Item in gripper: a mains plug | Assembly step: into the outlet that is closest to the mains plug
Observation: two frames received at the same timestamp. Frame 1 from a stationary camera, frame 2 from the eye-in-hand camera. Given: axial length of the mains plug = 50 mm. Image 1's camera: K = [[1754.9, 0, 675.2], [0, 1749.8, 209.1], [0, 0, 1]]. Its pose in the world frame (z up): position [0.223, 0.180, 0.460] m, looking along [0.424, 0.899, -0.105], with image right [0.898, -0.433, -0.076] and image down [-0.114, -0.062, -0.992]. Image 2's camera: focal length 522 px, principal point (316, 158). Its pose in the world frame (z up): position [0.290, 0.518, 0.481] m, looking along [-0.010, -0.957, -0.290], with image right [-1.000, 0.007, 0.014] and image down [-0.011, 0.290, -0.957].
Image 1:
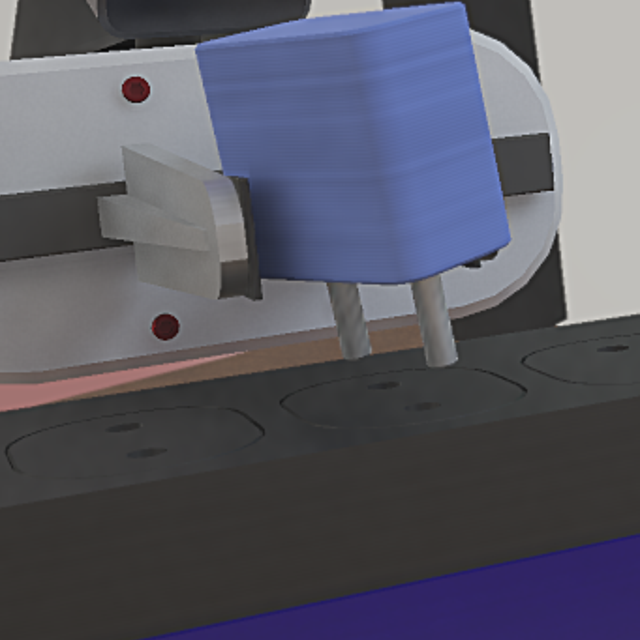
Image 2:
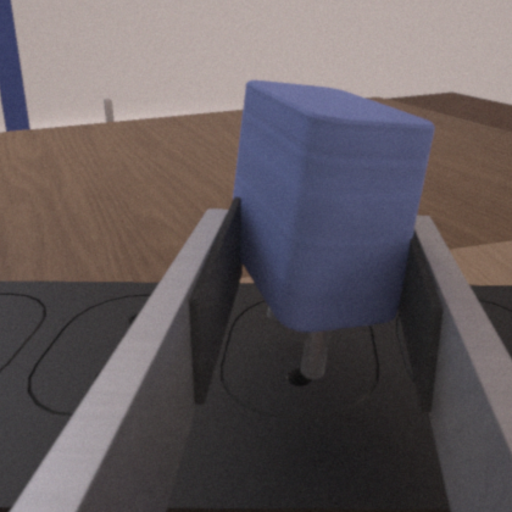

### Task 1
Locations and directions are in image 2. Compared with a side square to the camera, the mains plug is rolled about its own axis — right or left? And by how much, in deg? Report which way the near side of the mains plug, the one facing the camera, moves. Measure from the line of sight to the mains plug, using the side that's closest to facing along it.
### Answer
right, 27 deg
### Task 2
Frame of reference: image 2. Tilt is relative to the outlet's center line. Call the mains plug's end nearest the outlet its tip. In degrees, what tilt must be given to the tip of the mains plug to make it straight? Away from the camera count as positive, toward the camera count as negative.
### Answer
+3°
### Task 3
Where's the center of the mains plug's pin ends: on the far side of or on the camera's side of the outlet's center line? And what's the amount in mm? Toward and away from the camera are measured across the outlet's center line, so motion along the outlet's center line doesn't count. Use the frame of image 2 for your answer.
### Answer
camera's side, 4.7 mm
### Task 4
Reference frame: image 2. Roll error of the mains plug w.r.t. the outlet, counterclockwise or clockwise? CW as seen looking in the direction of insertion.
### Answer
counterclockwise
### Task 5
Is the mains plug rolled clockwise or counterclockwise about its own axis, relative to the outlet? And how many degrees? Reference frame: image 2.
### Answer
counterclockwise, 24 deg
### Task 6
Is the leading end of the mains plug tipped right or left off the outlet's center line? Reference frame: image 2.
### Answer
left
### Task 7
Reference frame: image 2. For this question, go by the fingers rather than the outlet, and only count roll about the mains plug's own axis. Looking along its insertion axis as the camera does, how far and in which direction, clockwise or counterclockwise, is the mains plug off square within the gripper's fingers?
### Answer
It's 25° counterclockwise off square in the fingers.
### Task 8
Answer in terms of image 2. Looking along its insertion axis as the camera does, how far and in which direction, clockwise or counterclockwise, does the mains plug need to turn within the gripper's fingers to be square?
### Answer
It needs to turn 25° clockwise in the fingers.
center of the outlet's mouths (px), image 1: (402, 395)
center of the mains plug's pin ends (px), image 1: (399, 361)
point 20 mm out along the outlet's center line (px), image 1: (389, 258)
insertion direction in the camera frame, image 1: [0.08, 0.99, 0.10]
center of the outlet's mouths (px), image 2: (301, 346)
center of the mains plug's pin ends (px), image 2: (293, 343)
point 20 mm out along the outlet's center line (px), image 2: (301, 262)
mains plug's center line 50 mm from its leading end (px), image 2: (330, 100)
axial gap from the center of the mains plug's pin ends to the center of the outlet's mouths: 4.2 mm
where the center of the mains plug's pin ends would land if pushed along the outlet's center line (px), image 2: (293, 361)
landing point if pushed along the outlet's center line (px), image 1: (402, 389)
